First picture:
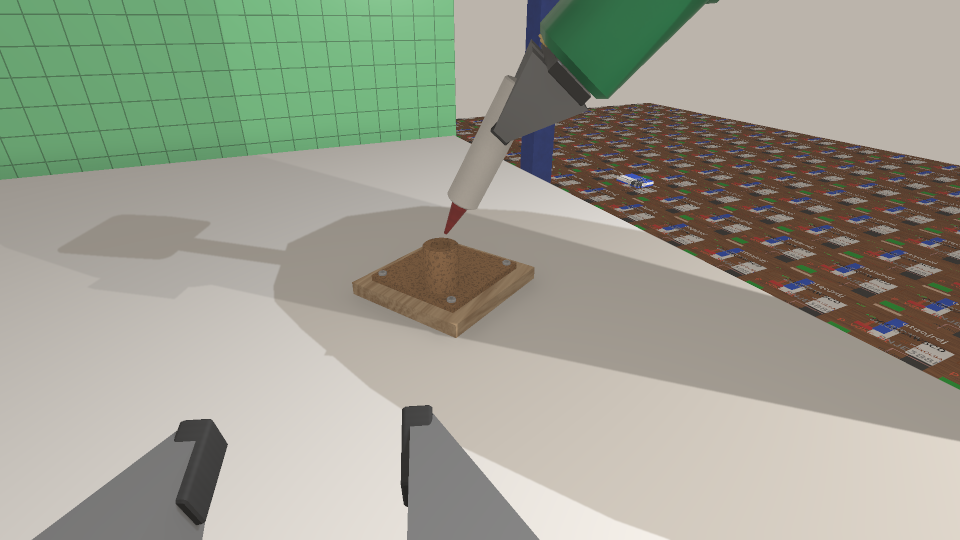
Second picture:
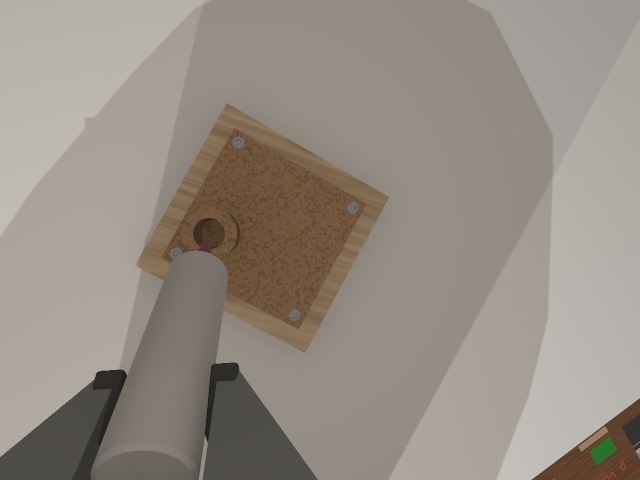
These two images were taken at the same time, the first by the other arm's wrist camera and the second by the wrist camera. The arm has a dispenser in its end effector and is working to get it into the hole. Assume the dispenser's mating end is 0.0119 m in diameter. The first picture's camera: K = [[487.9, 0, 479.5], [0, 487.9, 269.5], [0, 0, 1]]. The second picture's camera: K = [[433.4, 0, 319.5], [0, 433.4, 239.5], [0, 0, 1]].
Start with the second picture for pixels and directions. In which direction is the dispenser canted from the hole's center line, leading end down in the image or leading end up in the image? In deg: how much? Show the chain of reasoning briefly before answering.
Leading end at (207, 242)
50 mm back along its center line: (186, 319)
If it were straight, that would be at (185, 246)
The difference has a component of 75.3 px down in the image
At about 3.38 px/mm, that's 75.3 / 3.38 = 22.3 mm
Its rear end leans asin(22.3 / 50) = 26° that way, so its leading end points up in the image
So: 26 degrees up

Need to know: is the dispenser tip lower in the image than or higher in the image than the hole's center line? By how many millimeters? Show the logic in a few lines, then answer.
Leading end at (207, 242), hole at (209, 233)
Gap along the axis ≈ 8.0 mm
Pushed straight in, it lands at (209, 241)
Its miss has a component of 8.3 px down in the image
Scale that way ≈ 2.37 px/mm
Offset = 8.3 / 2.37 = 3.5 mm
So: 3.5 mm lower
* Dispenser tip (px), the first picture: (445, 233)
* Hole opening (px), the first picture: (440, 244)
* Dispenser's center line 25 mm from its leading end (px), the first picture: (462, 200)
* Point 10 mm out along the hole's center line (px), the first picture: (440, 230)
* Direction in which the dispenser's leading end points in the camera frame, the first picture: [-0.44, 0.76, 0.47]
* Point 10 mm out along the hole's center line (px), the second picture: (206, 233)
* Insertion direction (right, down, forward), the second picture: [-0.13, -0.02, 0.99]
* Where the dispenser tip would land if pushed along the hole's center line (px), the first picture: (445, 244)

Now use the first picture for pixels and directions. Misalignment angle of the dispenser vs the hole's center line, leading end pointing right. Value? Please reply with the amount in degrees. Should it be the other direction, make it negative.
-26

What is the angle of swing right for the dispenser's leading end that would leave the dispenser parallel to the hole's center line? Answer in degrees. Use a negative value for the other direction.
26
